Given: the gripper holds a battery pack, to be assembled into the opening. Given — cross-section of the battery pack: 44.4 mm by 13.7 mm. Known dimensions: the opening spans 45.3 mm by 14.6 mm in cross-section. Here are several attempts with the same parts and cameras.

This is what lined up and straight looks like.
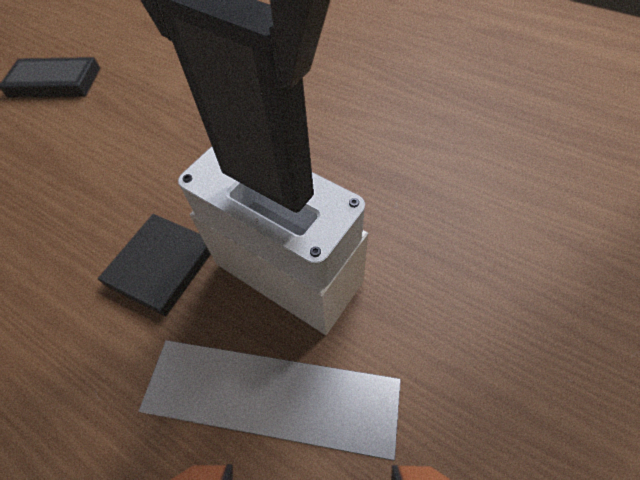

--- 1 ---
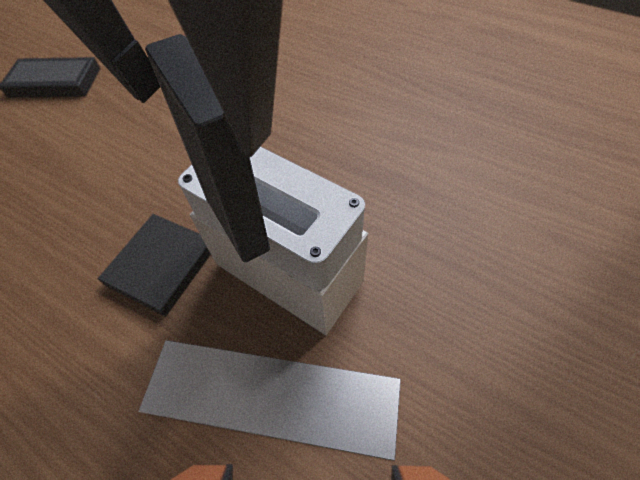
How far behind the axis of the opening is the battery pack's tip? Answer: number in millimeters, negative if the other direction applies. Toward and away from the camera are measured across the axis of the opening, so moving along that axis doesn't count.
-5.3

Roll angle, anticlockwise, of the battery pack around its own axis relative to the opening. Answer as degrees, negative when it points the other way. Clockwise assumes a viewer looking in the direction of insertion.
-24

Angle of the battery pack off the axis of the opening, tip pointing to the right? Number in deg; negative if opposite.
-2

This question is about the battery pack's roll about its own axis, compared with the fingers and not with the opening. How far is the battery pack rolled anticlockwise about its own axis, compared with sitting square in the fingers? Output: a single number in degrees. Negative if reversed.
-24

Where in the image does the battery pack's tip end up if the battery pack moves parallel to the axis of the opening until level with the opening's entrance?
(236, 223)

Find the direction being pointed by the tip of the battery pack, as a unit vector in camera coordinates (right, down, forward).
[0.01, 0.53, 0.85]

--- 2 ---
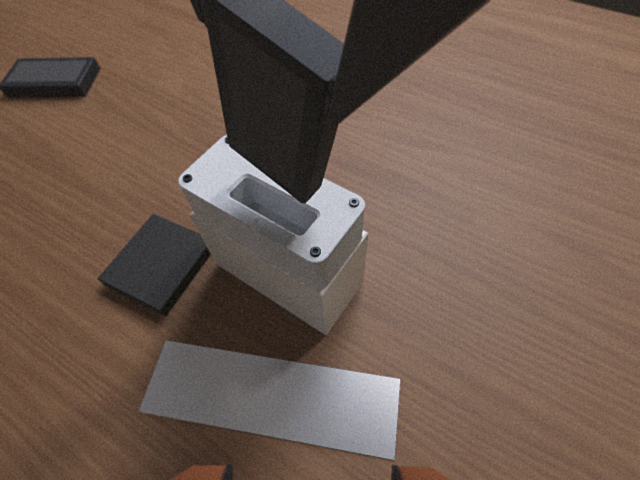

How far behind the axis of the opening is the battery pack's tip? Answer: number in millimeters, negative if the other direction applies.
4.8

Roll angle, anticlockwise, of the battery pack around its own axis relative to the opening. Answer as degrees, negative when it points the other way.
-3

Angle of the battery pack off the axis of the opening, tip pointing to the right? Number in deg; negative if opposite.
-6

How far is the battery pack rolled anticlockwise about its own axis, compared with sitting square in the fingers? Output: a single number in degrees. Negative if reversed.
3

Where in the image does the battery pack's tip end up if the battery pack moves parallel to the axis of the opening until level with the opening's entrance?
(280, 193)

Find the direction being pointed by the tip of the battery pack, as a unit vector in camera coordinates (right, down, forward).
[-0.12, 0.30, 0.95]
